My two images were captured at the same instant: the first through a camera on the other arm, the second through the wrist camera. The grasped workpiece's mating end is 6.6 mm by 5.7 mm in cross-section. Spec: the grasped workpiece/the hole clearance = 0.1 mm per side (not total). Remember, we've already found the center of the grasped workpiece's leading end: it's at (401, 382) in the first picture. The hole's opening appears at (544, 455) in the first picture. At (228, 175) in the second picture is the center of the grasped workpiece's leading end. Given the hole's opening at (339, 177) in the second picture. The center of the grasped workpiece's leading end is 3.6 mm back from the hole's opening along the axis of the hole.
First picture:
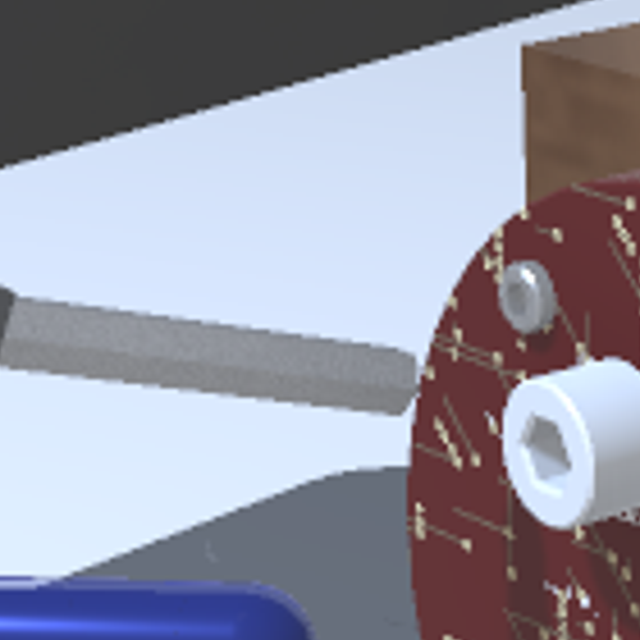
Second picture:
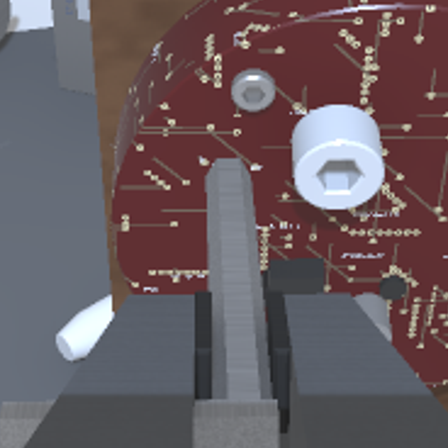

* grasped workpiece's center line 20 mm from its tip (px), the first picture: (220, 359)
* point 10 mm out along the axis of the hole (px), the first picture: (452, 481)
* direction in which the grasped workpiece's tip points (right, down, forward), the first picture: [0.72, 0.15, 0.67]
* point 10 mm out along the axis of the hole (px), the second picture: (344, 222)
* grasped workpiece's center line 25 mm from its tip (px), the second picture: (232, 245)
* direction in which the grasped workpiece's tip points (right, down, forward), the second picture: [-0.01, -0.49, 0.87]
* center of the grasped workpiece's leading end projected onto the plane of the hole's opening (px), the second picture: (227, 159)
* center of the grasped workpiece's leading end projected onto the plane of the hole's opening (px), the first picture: (433, 374)
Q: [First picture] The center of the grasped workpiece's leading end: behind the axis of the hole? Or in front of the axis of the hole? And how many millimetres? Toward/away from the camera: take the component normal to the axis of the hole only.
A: behind, 14.3 mm
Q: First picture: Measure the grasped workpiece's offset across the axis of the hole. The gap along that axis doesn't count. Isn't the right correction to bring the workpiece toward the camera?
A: Yes
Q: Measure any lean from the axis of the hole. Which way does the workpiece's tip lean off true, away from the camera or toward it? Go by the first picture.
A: Away
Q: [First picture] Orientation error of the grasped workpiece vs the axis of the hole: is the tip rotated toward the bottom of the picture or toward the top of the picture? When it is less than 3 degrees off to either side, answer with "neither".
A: down
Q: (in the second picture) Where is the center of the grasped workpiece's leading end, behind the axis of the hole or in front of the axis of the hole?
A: in front
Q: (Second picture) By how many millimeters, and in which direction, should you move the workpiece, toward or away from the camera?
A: 5.1 mm away from the camera
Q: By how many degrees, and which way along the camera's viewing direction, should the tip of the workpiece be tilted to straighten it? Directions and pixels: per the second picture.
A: 19° toward the camera
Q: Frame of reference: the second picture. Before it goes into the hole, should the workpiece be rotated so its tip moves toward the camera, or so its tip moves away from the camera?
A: It should be rotated so its tip moves toward the camera.
